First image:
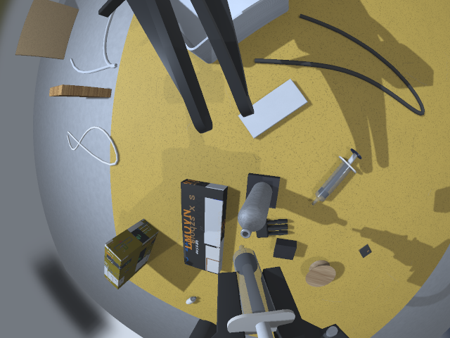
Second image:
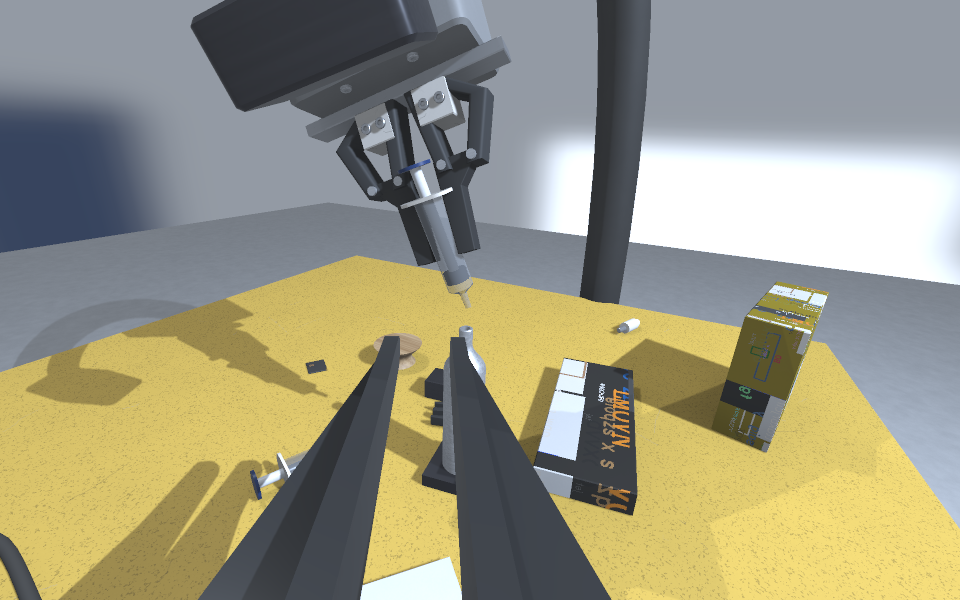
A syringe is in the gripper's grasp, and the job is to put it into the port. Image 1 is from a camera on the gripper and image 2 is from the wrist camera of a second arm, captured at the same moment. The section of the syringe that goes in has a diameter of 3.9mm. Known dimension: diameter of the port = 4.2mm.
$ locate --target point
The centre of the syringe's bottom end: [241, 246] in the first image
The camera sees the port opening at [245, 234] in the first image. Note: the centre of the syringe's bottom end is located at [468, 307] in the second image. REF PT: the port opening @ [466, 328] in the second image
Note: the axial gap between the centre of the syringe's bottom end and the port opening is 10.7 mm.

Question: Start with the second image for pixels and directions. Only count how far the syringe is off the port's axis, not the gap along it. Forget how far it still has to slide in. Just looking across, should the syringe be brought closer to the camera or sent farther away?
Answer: closer
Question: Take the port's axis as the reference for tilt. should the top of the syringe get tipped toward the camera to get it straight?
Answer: yes
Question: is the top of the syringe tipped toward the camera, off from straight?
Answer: no
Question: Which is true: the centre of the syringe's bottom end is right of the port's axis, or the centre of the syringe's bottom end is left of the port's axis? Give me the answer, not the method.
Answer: right
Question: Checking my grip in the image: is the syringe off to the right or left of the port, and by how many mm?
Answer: Right, 1 mm
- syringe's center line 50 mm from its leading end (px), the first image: [257, 308]
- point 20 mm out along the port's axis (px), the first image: [237, 251]
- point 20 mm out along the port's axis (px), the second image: [467, 292]
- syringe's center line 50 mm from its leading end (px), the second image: [432, 214]
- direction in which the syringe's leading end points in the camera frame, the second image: [0.33, 0.89, 0.31]
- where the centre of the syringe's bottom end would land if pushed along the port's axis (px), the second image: [467, 325]
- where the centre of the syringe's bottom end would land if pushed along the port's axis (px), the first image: [245, 237]
